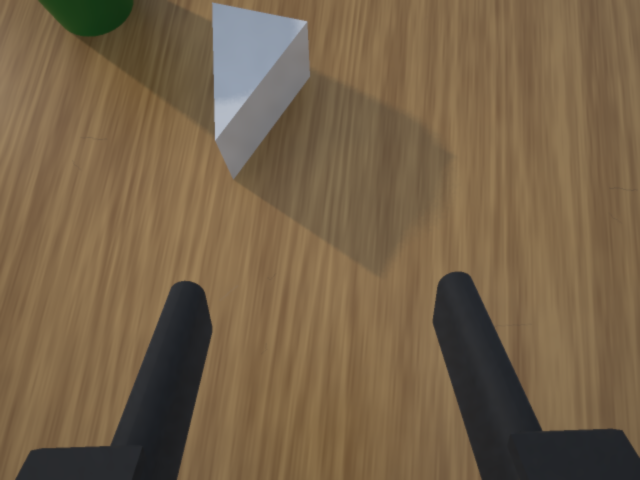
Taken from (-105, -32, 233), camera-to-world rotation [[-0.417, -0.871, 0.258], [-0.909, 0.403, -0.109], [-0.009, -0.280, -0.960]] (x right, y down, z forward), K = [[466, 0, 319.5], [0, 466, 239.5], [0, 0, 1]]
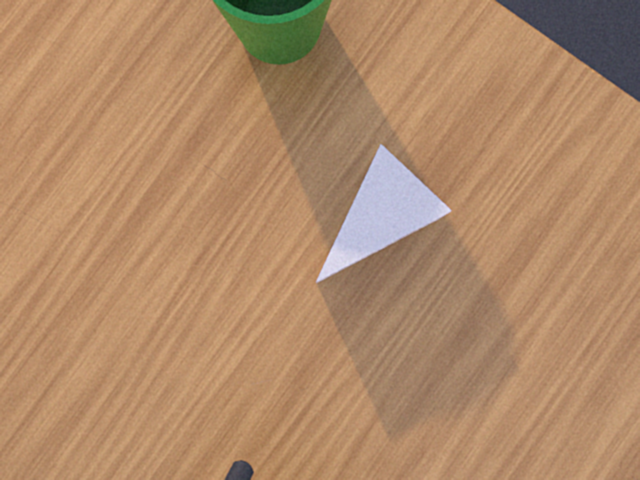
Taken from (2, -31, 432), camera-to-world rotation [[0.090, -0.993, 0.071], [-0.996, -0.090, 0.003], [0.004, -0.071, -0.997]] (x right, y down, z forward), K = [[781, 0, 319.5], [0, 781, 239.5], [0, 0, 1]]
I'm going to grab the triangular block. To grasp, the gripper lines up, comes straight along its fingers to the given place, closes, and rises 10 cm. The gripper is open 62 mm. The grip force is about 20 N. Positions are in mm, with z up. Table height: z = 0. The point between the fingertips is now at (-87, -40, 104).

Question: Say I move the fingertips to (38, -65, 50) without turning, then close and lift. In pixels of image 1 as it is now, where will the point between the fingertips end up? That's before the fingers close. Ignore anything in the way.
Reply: (259, 53)

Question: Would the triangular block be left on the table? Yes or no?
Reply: Yes
